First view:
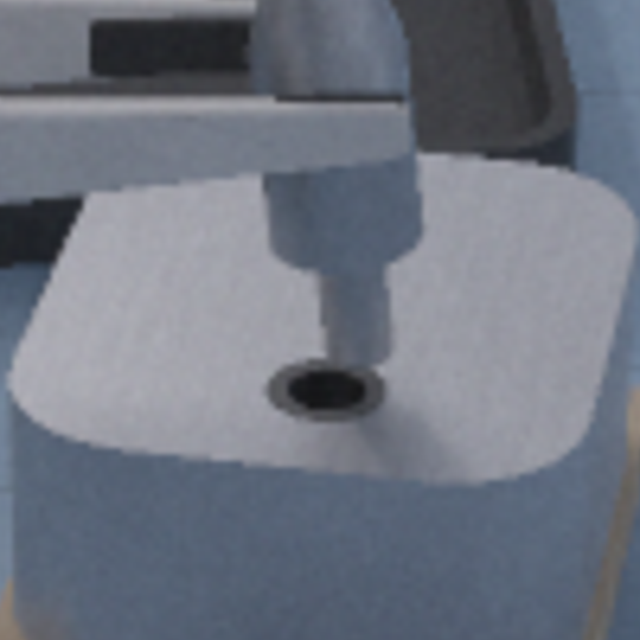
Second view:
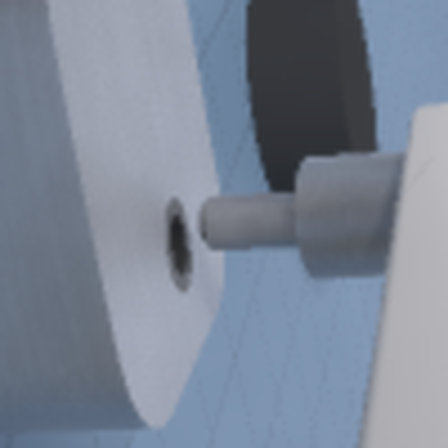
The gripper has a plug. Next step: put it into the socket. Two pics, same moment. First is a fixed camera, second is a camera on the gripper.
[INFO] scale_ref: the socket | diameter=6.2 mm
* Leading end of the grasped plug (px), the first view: (361, 359)
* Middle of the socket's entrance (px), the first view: (327, 390)
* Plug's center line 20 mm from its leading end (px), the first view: (335, 132)
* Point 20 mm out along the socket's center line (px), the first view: (330, 165)
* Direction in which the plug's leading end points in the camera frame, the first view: [0.09, 0.87, 0.48]
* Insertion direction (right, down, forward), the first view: [-0.03, 0.87, 0.50]
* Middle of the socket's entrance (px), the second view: (178, 245)
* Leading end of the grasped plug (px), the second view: (205, 223)
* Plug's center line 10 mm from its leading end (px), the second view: (302, 219)
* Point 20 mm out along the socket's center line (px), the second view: (380, 226)
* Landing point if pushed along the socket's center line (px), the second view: (181, 226)
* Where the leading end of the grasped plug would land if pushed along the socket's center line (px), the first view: (360, 386)

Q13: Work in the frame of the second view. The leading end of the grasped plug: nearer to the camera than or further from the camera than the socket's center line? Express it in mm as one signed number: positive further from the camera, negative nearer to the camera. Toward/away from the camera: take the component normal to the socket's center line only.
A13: 1.9

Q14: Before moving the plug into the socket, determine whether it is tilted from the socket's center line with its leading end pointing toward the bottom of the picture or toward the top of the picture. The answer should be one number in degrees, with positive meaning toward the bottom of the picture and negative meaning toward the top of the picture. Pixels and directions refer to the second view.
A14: -2.4

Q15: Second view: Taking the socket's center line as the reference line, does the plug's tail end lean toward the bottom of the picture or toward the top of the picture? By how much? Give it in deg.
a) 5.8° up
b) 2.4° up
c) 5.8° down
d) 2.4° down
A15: d

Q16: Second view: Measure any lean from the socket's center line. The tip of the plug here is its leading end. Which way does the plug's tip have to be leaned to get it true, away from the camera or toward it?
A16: Toward

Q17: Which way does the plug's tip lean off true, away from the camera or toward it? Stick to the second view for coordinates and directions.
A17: Away

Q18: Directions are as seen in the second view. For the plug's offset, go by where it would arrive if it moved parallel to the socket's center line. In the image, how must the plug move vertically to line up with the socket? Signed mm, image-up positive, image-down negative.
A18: -1.9 mm

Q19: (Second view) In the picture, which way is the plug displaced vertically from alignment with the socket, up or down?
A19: Up

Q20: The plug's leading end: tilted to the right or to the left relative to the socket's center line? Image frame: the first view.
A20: Right

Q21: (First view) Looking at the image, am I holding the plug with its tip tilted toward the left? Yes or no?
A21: No
